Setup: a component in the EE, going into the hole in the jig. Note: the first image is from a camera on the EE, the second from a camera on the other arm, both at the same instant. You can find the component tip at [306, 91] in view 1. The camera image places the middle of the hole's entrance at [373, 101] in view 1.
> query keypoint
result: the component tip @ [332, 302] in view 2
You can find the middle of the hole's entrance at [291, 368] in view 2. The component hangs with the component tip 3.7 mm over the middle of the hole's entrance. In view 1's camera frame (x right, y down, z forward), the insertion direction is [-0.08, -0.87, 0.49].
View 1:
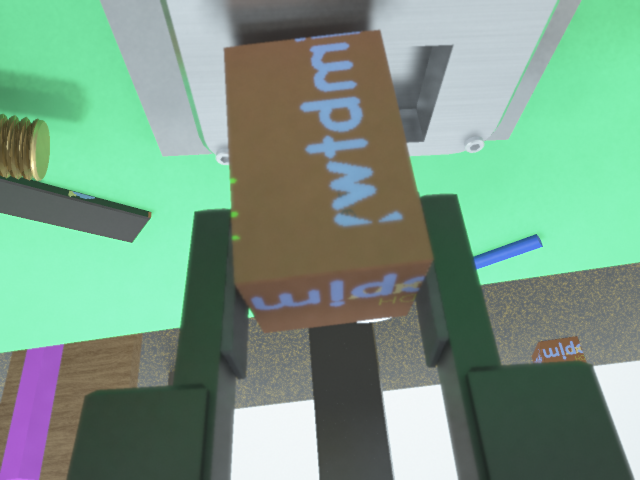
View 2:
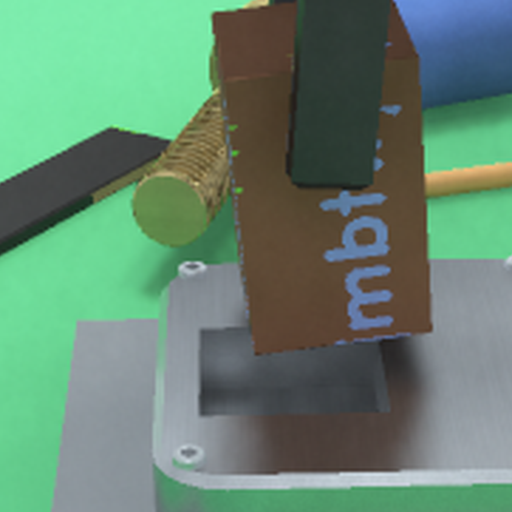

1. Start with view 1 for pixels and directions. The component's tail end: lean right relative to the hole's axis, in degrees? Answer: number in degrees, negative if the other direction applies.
1
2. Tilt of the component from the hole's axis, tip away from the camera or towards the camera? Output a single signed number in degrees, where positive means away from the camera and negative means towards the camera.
-5
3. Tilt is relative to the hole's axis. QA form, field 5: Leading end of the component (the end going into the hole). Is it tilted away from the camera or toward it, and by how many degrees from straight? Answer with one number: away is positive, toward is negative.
-5°
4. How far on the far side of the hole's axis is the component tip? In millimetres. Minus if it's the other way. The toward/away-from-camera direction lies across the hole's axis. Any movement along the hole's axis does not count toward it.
-9.6
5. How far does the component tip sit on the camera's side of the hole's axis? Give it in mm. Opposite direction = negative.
9.6
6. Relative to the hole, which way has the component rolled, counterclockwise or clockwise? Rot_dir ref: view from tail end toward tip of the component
counterclockwise
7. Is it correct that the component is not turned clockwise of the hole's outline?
Yes
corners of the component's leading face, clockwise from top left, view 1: [223, 46], [380, 28], [370, 126], [249, 140]
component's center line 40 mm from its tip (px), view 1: [331, 277]
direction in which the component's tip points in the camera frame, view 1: [-0.12, -0.90, 0.42]
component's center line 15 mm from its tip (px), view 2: [325, 217]
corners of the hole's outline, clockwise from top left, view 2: [199, 328], [376, 324], [390, 412], [198, 416]
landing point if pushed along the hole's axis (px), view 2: [332, 323]
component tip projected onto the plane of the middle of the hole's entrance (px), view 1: [305, 78]
